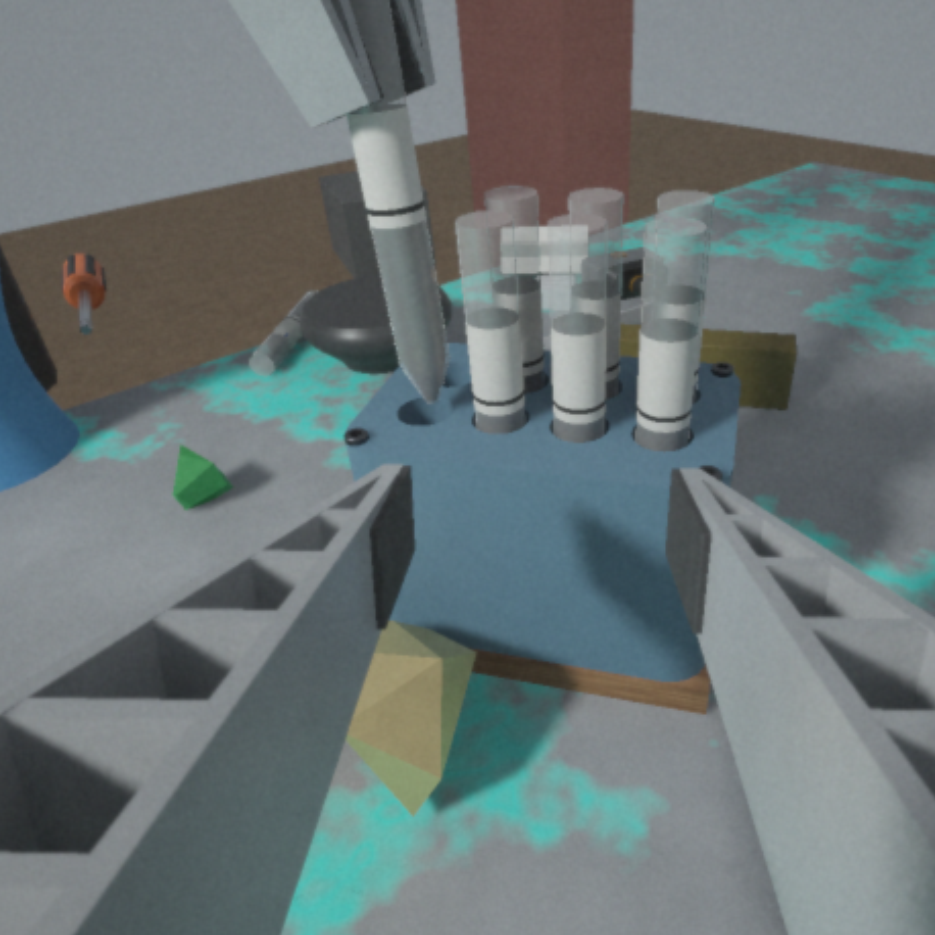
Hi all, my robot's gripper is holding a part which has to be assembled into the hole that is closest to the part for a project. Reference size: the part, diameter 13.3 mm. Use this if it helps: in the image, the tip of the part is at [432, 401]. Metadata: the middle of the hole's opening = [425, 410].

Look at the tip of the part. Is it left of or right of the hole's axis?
right
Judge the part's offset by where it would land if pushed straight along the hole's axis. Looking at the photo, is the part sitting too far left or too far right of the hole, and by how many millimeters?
Too far right, 2.3 mm
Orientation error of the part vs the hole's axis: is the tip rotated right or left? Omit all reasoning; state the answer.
right
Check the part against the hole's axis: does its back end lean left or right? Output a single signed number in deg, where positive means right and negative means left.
-3
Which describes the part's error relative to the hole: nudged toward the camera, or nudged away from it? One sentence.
It's nudged toward the camera.
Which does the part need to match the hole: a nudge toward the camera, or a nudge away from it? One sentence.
It needs a nudge away from the camera.
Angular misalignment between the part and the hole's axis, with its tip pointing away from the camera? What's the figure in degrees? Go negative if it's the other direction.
-3
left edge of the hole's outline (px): [396, 414]
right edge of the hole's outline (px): [454, 407]
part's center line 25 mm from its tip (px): [416, 313]
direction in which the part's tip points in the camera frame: [0.10, 0.83, 0.55]
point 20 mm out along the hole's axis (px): [415, 344]
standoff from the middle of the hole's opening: 3.8 mm
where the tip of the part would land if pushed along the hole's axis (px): [434, 413]
